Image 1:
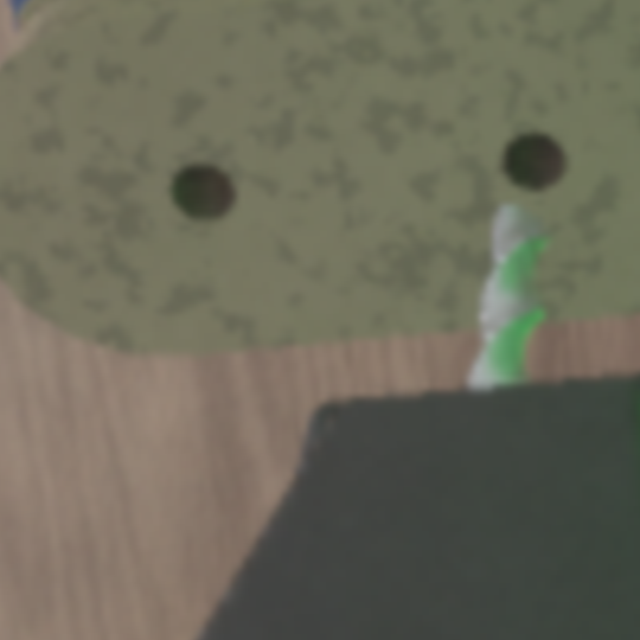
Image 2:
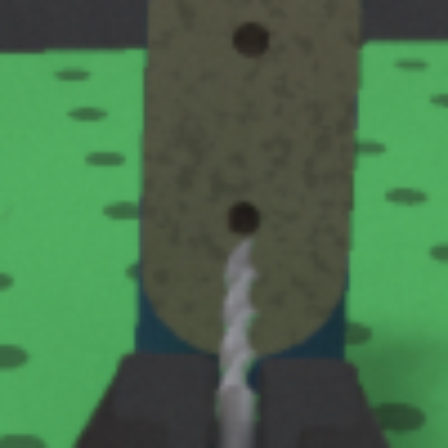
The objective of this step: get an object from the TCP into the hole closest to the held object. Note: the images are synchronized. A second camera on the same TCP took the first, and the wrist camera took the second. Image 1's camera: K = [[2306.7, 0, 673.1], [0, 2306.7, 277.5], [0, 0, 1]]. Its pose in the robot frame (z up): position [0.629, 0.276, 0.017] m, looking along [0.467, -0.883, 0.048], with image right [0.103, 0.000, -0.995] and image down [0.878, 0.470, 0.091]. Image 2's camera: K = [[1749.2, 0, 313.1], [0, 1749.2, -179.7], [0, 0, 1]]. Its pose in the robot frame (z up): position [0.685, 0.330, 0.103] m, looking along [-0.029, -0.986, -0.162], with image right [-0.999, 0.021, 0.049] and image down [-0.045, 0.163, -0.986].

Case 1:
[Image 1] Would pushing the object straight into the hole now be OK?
Yes. It's lined up and straight, so guide it straight in.
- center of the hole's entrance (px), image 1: (534, 161)
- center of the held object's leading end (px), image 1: (525, 223)
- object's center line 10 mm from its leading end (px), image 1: (514, 310)
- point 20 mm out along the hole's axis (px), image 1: (513, 329)
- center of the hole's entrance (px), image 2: (243, 219)
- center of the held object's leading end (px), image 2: (243, 250)
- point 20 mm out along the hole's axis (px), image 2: (239, 301)
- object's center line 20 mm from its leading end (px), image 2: (239, 341)
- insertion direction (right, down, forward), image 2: [-0.02, -0.16, 0.99]
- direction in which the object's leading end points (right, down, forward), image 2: [-0.02, -0.16, 0.99]
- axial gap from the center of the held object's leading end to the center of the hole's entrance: 8 mm
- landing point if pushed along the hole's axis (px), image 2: (244, 218)
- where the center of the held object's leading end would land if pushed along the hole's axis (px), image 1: (533, 159)
